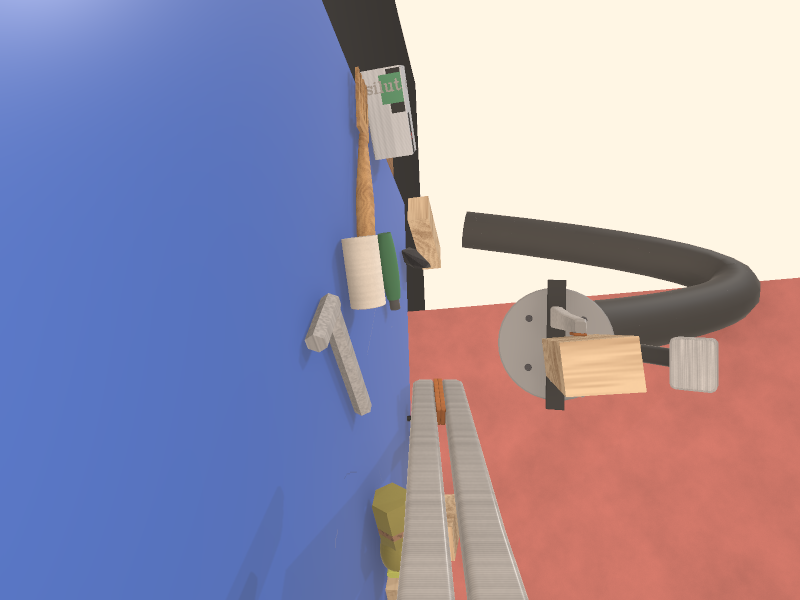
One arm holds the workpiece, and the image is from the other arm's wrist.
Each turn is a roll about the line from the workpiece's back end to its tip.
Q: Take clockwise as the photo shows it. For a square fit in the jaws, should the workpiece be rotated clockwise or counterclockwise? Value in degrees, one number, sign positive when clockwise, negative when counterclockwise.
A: +7
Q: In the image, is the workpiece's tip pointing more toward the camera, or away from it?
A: toward
